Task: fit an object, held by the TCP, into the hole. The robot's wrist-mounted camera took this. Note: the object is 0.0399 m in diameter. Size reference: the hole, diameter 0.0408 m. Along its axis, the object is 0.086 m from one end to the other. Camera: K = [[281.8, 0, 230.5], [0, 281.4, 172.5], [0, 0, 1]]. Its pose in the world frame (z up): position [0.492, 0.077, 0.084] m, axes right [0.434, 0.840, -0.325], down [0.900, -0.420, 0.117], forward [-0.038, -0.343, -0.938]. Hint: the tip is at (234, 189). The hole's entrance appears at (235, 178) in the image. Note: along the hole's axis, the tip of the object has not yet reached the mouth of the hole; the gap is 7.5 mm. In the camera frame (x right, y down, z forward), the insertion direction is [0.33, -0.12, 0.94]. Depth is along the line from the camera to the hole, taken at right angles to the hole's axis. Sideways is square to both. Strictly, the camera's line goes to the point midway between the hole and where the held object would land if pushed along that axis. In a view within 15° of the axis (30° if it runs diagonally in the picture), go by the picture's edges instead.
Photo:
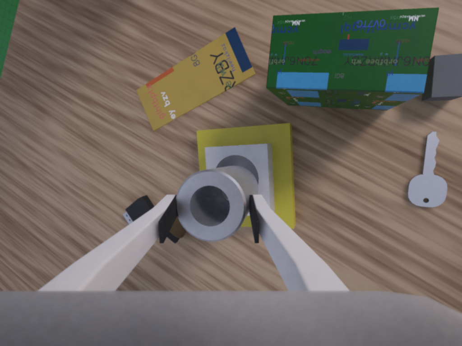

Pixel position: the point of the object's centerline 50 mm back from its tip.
(222, 197)

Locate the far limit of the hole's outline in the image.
(216, 188)

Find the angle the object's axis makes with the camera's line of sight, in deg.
11°

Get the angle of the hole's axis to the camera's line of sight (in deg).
20°

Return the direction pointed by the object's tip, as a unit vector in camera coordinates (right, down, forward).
[0.17, -0.05, 0.98]

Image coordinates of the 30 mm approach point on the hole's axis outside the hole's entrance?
(223, 183)

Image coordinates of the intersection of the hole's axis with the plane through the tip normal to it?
(232, 179)

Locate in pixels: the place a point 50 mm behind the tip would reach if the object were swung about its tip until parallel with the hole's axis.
(211, 201)

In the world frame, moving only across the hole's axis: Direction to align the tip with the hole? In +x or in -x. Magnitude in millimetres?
-x, 7.8 mm

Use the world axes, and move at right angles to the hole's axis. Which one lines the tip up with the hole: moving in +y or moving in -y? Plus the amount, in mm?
+y, 2.2 mm

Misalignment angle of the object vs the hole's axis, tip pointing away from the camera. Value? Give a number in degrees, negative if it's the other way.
+10

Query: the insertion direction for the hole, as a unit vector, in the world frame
[0.00, 0.00, -1.00]

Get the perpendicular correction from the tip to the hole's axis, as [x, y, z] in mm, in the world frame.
[-7.8, 2.2, 0.0]
